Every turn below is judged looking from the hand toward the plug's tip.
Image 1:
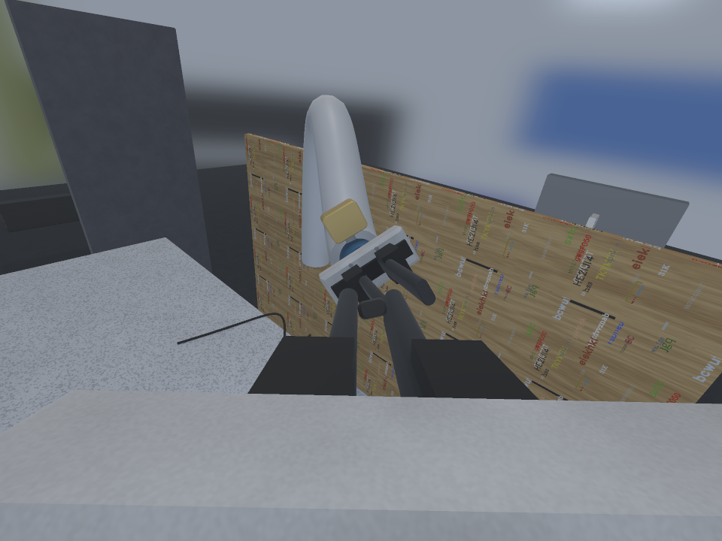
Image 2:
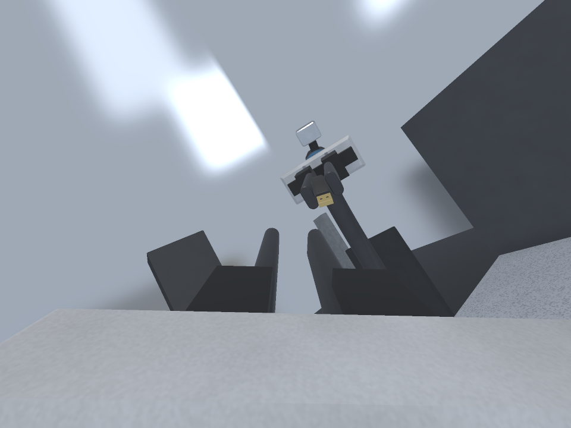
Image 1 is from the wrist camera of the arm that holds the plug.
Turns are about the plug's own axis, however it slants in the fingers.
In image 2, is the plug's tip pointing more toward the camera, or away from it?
Toward

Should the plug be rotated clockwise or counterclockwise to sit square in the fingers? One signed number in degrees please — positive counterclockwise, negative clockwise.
-14.1

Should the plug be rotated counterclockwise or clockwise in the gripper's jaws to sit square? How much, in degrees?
14.1° clockwise
